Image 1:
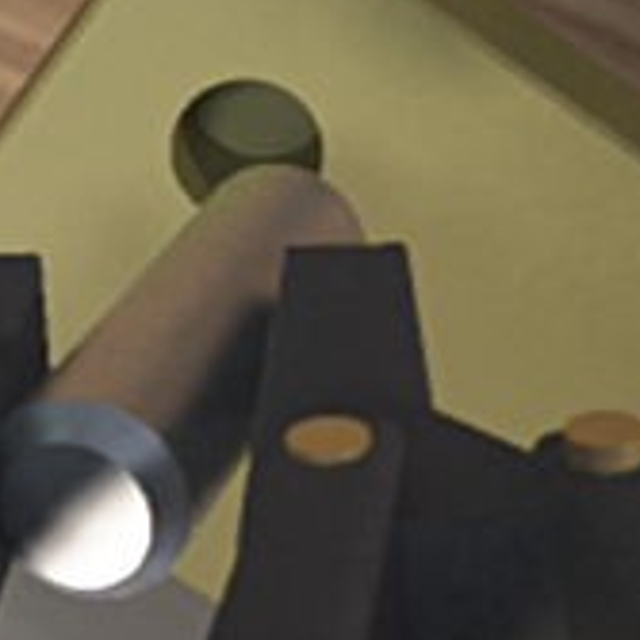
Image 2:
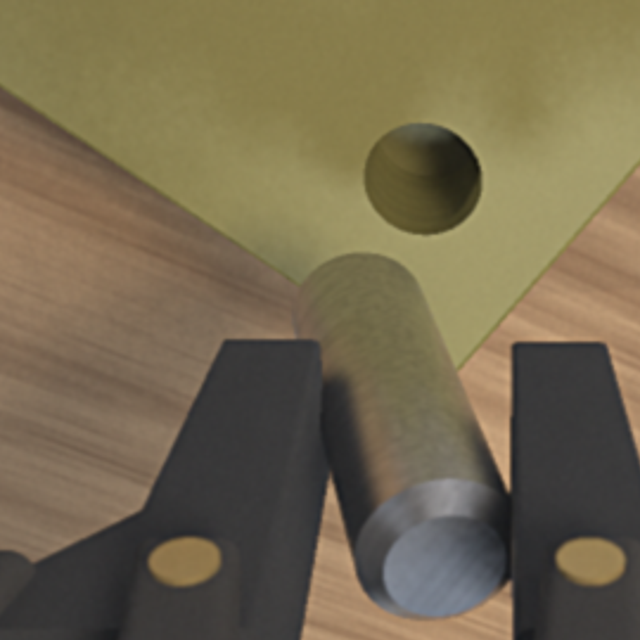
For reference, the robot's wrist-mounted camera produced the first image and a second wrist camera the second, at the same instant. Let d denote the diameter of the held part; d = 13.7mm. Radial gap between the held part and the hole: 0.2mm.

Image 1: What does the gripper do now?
Tilt the held part's tail end 13° to the right and 3° nearer to the camera, pivoting on its tip. Shift the held part 5.0 mm to the left and 3.8 mm further from the camera. Then slide it straight in.
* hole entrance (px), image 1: [246, 152]
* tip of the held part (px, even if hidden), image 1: [290, 237]
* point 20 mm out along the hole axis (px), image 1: [227, 232]
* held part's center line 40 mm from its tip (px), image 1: [108, 469]
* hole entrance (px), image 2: [423, 180]
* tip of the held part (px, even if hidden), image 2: [356, 305]
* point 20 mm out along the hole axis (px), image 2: [415, 252]
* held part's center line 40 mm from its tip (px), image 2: [430, 523]
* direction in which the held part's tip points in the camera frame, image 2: [-0.27, -0.55, 0.79]
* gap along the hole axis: 27.8 mm
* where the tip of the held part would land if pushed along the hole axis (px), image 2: [375, 199]
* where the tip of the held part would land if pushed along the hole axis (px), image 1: [309, 124]

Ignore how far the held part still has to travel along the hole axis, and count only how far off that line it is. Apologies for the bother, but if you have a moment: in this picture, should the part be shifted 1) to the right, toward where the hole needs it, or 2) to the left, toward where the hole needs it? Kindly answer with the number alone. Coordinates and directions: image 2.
1
